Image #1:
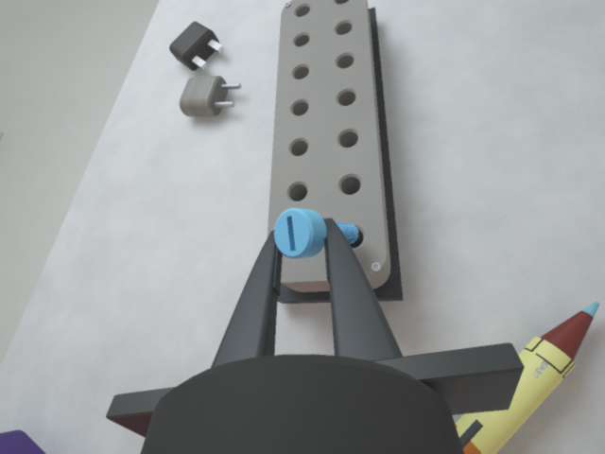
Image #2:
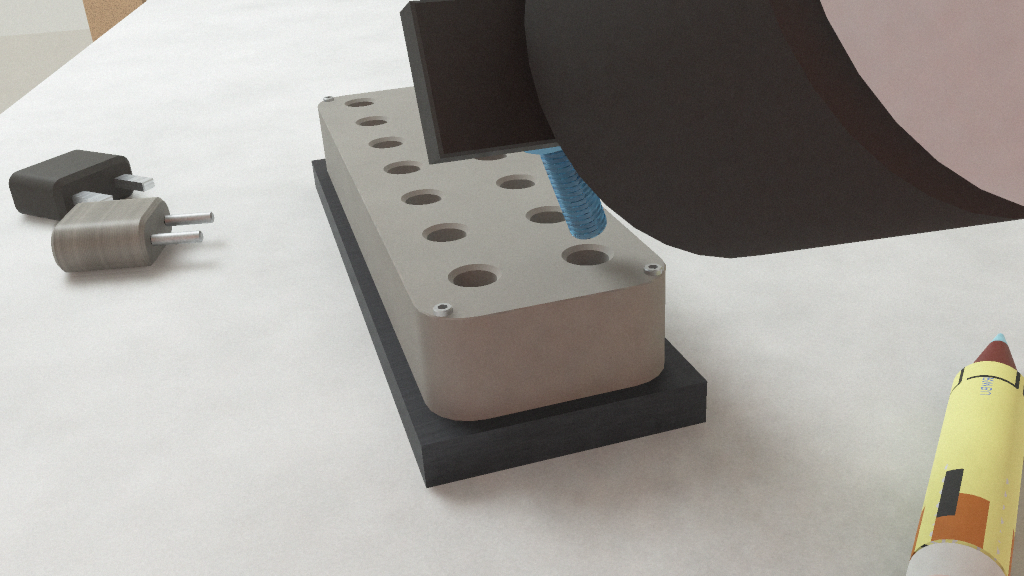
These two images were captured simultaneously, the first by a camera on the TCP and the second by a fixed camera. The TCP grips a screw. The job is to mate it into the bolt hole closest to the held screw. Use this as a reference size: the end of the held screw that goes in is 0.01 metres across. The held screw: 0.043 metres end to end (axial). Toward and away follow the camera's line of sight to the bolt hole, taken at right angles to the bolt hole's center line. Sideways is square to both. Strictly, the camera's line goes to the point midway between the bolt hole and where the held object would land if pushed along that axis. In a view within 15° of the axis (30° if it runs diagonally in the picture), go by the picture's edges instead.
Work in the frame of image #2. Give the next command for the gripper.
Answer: Swing the screw's rear end 13 degrees to the right and 23 degrees away from the viewer, pivoting on its leading end. Shift the screw 0.8 mm away from the viewer. Then push it straight in.
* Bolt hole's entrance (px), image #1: [352, 237]
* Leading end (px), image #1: [349, 233]
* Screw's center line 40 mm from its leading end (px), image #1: [296, 233]
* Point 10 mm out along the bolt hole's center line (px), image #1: [348, 230]
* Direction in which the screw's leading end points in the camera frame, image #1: [0.62, 0.02, 0.79]
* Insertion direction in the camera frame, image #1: [0.31, 0.35, 0.88]
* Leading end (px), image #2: [588, 225]
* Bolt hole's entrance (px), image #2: [587, 254]
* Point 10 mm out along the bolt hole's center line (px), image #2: [586, 218]
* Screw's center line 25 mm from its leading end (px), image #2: [561, 153]
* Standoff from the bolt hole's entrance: 8.2 mm
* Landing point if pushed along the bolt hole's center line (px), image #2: [589, 255]
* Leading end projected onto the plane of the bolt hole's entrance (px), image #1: [352, 238]
